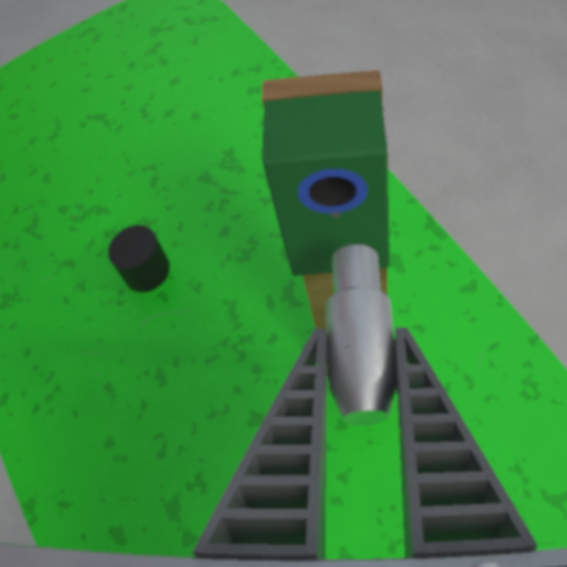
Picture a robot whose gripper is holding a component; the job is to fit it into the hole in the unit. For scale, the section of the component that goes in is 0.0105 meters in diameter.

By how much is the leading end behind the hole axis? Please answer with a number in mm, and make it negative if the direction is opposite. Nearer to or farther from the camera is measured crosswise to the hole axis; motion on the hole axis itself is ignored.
8.3
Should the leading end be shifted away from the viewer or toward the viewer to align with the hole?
Toward
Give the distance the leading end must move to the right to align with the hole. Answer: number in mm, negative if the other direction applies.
-4.1
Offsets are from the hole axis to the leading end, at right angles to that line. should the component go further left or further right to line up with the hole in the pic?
further left
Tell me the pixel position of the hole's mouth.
[332, 191]
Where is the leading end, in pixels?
[354, 252]
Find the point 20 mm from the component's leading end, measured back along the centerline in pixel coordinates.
[359, 329]
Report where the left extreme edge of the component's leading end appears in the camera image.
[338, 253]
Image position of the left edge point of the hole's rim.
[308, 193]
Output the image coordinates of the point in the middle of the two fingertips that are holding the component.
[360, 335]
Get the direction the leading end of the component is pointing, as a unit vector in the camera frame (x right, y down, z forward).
[-0.07, -0.89, 0.44]
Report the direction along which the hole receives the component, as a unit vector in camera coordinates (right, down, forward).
[-0.08, -0.90, 0.44]
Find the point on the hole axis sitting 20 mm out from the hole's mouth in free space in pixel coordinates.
[336, 264]
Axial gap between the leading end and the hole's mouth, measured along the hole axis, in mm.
11.7 mm
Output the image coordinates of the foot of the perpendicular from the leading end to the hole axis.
[334, 233]
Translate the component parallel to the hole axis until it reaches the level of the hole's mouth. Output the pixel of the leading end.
[351, 212]
